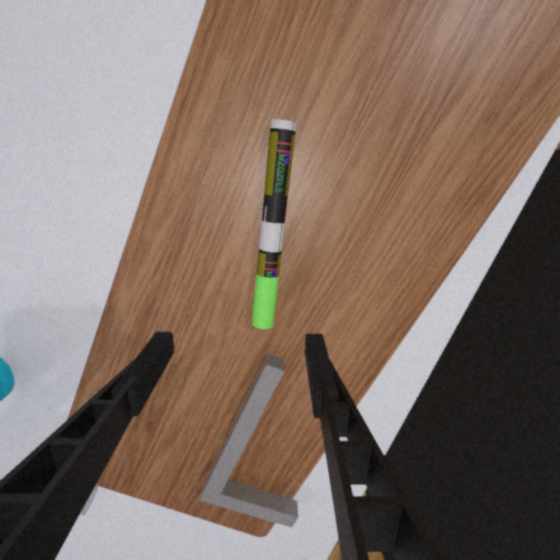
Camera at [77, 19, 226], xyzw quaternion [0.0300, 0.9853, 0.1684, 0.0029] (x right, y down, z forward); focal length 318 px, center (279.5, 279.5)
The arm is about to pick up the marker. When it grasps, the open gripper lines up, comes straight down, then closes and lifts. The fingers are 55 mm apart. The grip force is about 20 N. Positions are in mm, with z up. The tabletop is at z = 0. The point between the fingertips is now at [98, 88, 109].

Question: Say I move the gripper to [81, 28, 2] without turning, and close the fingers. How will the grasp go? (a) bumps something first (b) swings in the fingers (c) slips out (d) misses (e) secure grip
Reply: e
